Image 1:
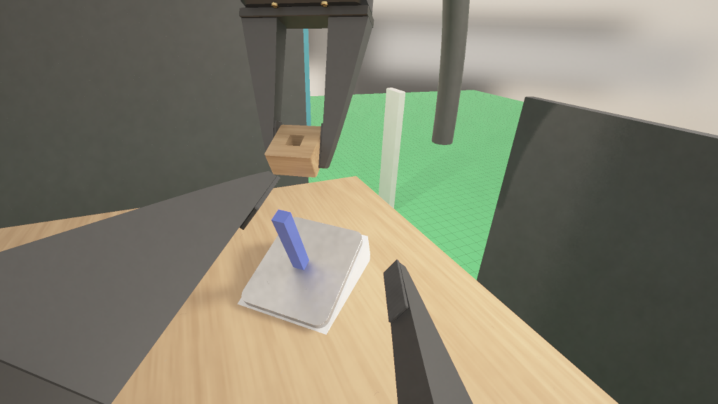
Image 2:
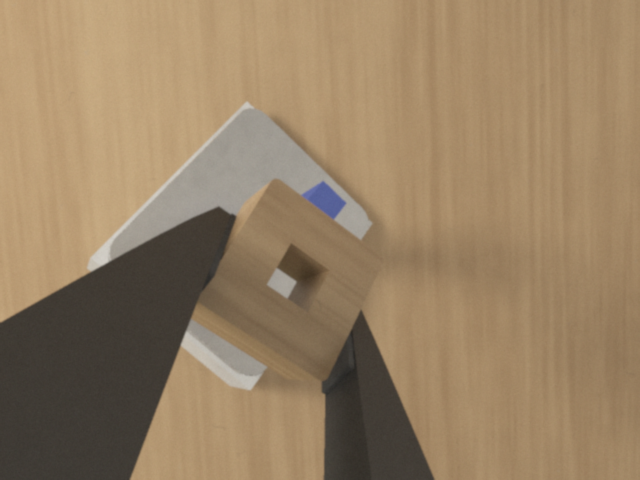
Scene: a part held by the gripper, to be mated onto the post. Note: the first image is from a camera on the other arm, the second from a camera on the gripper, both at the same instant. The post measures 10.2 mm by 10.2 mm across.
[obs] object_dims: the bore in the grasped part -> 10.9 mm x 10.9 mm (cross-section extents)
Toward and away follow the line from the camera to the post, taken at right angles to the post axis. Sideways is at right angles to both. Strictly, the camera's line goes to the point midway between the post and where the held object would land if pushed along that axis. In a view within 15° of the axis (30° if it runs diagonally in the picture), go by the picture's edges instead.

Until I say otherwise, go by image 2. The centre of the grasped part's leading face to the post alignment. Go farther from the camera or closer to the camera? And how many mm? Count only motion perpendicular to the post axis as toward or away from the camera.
35.5 mm farther
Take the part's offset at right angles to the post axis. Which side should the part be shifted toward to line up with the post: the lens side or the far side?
the far side
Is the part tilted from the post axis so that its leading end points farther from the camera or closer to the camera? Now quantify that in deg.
2.1 degrees closer
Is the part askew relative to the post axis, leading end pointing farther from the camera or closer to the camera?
closer
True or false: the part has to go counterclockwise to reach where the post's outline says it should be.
False.
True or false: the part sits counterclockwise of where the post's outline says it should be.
True.
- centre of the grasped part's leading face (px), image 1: (301, 160)
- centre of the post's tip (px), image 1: (281, 216)
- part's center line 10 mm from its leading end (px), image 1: (297, 149)
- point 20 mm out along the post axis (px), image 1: (272, 196)
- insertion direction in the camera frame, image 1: [0.09, 0.66, 0.75]
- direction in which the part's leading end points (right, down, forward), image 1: [0.11, 0.63, 0.77]
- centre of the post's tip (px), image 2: (326, 203)
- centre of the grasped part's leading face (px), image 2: (268, 288)
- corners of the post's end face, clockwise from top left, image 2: (323, 180), (346, 203), (328, 226), (304, 203)
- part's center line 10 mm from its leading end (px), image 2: (284, 282)
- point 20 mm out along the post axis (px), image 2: (357, 186)
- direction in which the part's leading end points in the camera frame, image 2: [-0.45, 0.21, 0.87]
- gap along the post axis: 19.6 mm
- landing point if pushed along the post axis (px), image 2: (244, 295)
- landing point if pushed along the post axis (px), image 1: (307, 179)
